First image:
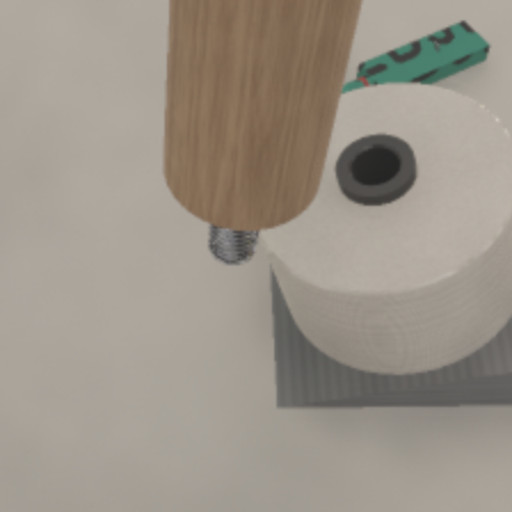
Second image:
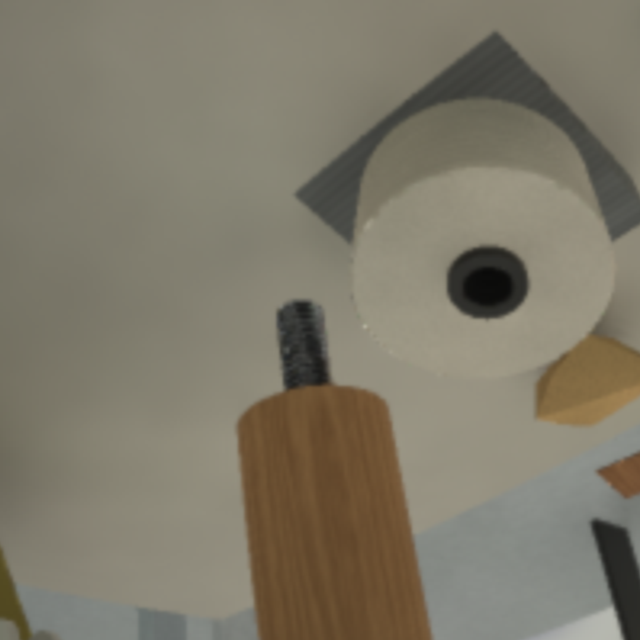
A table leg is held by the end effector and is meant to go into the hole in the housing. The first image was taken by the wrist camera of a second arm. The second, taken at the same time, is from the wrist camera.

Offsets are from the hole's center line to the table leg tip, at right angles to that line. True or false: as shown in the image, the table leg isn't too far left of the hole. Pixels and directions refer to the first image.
False
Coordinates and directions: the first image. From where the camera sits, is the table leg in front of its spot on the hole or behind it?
in front
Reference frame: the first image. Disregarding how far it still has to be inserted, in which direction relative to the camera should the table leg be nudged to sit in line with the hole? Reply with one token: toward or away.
away
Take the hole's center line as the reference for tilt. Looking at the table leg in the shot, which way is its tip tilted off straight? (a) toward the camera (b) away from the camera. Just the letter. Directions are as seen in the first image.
b
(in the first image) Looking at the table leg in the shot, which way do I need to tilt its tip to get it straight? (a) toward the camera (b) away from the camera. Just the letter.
a
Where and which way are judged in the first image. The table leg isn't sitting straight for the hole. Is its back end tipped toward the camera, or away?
Toward
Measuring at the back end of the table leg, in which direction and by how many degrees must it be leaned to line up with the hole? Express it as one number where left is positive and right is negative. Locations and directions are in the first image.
+18.8°
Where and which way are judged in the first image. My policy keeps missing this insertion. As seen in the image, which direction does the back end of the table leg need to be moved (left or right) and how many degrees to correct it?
Left, 18.8 degrees
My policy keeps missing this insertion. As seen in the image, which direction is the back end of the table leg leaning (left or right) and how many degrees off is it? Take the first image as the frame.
Right, 18.8 degrees
